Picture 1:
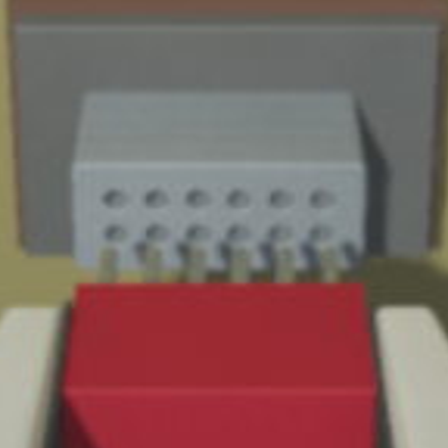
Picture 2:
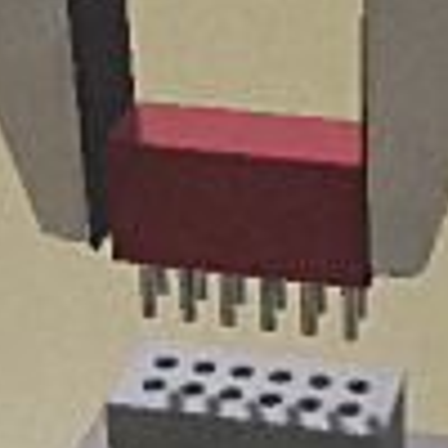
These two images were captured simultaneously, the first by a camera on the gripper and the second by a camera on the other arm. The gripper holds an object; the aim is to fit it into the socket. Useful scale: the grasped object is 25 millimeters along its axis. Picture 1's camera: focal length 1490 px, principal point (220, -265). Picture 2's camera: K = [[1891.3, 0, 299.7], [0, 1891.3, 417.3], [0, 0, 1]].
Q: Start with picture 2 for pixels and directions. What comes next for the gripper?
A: It's lined up and straight, so guide it straight in.
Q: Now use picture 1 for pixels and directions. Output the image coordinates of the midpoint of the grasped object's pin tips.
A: (219, 271)
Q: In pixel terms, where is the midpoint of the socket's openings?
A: (219, 219)
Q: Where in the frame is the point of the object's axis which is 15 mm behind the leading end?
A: (218, 364)
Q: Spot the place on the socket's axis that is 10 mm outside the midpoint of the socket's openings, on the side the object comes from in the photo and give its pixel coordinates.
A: (218, 272)
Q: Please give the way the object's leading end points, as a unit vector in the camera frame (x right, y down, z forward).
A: [0.00, -0.32, 0.95]
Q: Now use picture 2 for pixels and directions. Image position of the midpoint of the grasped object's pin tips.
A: (254, 314)
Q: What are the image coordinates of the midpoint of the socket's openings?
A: (256, 385)
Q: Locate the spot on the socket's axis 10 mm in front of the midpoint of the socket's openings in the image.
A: (253, 318)
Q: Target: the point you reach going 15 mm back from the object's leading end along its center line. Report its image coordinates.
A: (249, 207)
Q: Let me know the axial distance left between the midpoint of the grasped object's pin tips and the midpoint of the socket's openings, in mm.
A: 10.3 mm
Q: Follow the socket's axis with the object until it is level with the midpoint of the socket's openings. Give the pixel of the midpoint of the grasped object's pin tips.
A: (257, 383)
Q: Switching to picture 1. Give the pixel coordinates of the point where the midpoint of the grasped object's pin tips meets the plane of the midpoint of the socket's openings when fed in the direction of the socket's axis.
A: (219, 216)
